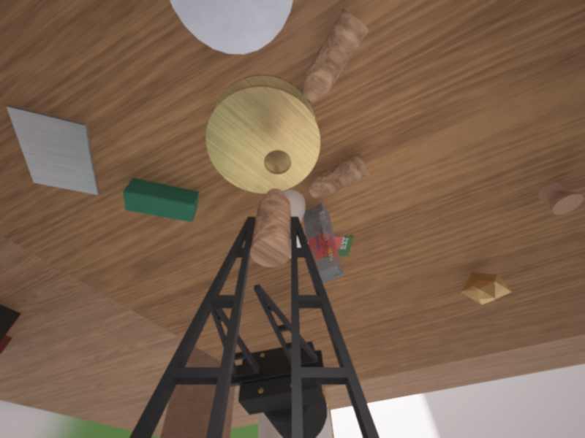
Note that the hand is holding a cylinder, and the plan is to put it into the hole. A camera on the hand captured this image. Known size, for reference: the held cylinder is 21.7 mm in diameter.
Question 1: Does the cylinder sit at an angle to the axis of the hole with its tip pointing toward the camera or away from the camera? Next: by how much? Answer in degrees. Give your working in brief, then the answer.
If it were straight, the cylinder would be seen about 36° from end-on
It's seen about 33° from end-on
Its rear end leans 36 - 33 = 3° toward the camera, so its tip points away from the camera
Answer: Away, 3°
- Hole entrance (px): (277, 162)
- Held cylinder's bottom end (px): (275, 195)
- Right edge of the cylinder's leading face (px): (284, 196)
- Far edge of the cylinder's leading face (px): (275, 203)
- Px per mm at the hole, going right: 1.2
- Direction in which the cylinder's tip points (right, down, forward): [0.00, -0.61, 0.79]
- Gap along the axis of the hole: 43.9 mm
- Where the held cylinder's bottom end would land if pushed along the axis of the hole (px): (275, 164)
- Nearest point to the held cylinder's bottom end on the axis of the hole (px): (278, 194)
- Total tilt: 5°
